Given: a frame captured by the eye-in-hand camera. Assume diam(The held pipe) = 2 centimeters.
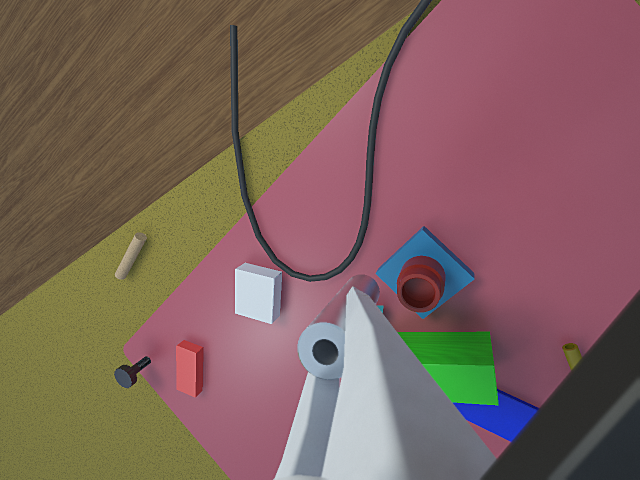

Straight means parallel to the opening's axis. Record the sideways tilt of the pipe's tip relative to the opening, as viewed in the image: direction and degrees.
Left, 2°
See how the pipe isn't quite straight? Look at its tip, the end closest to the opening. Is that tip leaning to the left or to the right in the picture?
Left
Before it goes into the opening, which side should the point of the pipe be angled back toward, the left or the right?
It should be angled back toward the right.
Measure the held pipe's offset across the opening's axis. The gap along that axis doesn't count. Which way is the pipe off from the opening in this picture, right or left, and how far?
Left, 30.5 mm
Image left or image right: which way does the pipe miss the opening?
Image left
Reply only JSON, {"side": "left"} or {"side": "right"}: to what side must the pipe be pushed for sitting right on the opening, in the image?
{"side": "right"}
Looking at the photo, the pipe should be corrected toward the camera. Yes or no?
No
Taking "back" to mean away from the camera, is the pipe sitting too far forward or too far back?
too far forward
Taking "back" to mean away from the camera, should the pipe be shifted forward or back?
back
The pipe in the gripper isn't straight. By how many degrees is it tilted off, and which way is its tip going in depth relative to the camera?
13°, tip away from the camera
